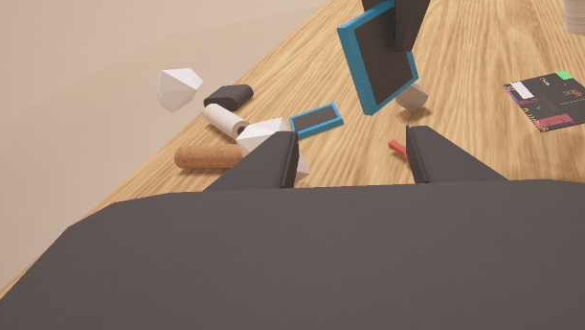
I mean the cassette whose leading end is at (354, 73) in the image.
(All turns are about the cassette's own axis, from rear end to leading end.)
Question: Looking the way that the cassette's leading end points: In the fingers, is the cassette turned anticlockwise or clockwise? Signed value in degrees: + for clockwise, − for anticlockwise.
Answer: 2
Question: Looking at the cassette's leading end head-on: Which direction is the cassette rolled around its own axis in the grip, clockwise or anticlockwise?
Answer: anticlockwise
